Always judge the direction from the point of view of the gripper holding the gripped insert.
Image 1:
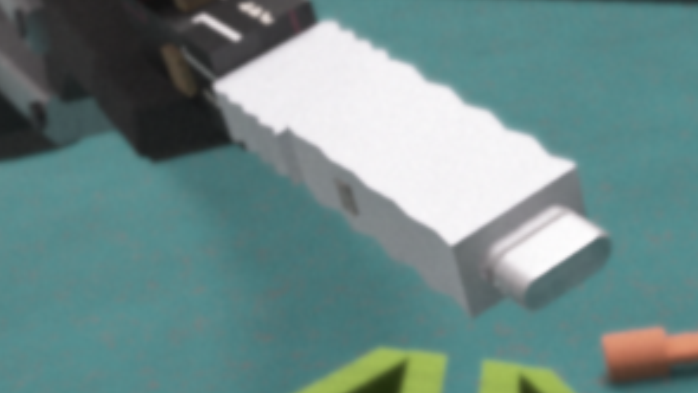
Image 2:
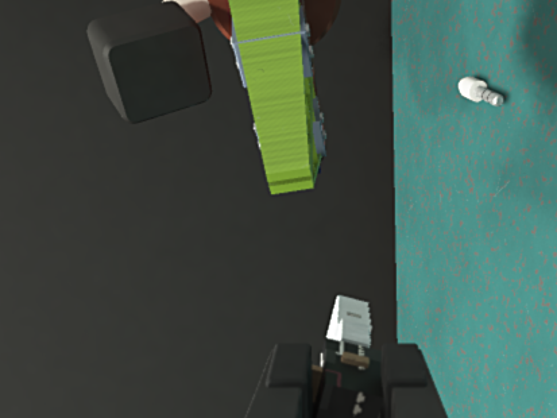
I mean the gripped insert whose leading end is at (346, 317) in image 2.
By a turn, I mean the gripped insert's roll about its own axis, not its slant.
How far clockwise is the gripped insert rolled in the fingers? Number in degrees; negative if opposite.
15
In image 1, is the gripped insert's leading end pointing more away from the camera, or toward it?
toward
